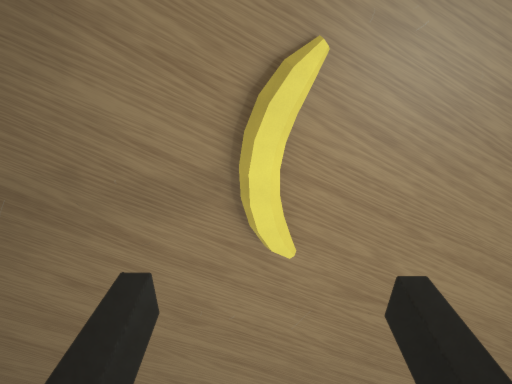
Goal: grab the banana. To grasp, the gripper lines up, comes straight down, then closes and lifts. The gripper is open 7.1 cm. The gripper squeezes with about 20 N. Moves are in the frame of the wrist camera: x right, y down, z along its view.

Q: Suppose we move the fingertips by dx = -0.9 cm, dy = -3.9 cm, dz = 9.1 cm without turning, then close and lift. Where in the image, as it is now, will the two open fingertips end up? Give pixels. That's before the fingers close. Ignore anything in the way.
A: [192, 179] and [307, 180]

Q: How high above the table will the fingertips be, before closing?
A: 2.7 cm

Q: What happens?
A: The fingers miss it, and close on air.

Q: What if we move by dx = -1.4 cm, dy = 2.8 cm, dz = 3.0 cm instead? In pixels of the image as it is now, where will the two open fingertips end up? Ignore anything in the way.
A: [148, 335] and [322, 337]

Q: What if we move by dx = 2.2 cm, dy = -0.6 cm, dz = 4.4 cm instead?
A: [236, 247] and [393, 249]

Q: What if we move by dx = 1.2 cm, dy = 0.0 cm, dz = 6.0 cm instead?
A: [220, 252] and [359, 254]

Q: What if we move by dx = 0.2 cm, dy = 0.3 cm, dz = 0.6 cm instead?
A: [166, 297] and [386, 300]
